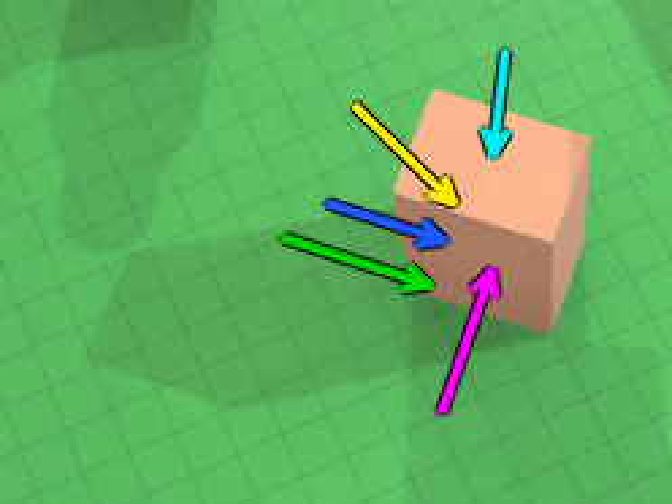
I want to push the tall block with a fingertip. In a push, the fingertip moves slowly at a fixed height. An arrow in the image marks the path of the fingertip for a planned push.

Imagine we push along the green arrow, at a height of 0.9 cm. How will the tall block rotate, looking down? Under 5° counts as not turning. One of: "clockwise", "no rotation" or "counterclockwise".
counterclockwise
